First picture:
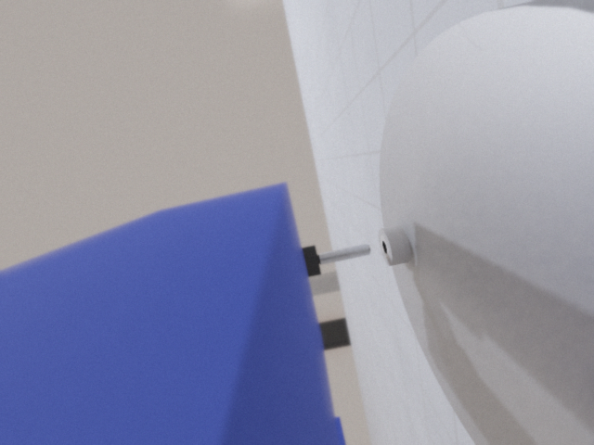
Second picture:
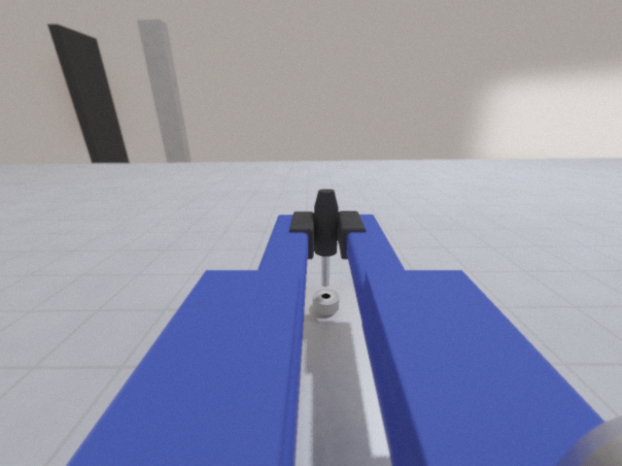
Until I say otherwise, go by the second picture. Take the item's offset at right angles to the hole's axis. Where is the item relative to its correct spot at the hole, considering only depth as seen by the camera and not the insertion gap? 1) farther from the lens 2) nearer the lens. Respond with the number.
1
